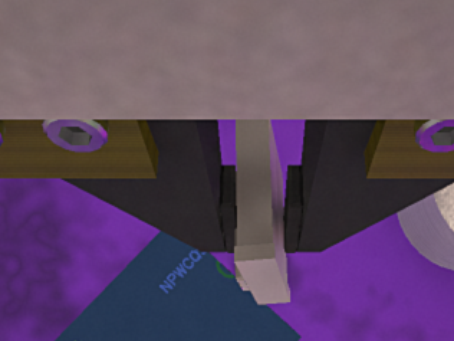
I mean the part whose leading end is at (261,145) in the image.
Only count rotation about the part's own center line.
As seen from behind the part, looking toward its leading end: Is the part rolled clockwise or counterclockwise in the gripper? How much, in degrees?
Counterclockwise, 9°
